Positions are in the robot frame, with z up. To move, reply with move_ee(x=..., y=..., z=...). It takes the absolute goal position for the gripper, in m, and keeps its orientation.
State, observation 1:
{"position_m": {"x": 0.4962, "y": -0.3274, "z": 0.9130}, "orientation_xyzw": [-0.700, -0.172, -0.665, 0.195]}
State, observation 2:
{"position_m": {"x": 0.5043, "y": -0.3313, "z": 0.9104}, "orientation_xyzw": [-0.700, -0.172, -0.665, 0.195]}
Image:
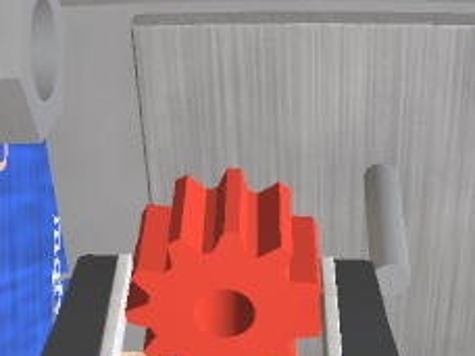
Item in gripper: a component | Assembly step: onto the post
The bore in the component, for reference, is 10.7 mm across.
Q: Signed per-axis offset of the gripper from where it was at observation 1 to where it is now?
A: {"x": 0.0081, "y": -0.0039, "z": -0.0026}
